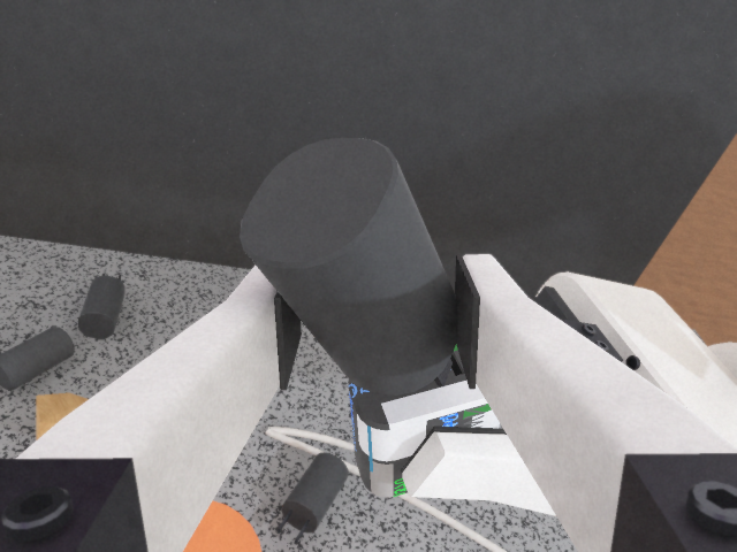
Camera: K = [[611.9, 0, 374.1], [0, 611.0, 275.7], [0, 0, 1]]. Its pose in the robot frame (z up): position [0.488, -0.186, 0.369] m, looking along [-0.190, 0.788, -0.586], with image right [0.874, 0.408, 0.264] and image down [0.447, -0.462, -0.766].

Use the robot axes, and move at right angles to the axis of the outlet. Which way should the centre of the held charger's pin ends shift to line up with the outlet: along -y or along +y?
+y
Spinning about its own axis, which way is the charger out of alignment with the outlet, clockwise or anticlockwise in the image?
It's out clockwise.
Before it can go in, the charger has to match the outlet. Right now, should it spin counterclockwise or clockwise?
counterclockwise
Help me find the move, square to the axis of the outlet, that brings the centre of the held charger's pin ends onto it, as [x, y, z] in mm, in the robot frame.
[0.2, 5.4, 1.3]
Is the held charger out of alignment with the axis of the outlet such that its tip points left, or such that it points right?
Right
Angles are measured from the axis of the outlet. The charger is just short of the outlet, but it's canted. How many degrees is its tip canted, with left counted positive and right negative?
-17°
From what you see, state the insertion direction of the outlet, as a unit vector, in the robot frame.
[0.22, 0.21, -0.95]
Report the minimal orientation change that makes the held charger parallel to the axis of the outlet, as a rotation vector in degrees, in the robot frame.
[-15, 13, -1]
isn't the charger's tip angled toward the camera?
no
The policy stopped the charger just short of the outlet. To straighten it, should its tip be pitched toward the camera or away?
Its tip should be pitched toward the camera.
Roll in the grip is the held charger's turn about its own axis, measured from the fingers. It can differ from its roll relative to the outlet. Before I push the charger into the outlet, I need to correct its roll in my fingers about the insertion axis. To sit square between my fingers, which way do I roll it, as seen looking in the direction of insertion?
Counterclockwise
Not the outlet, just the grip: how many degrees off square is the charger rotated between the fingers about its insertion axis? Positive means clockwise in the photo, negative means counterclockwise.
24°
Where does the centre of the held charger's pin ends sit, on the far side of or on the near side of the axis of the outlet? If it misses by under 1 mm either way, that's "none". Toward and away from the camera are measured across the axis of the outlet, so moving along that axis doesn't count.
Near side
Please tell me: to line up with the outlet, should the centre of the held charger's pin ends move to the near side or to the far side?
Far side
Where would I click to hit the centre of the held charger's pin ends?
(420, 369)
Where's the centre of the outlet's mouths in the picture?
(430, 369)
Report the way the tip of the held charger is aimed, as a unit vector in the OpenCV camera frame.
[0.34, 0.58, 0.74]
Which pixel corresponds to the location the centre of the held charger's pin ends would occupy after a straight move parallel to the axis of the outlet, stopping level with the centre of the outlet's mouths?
(420, 385)
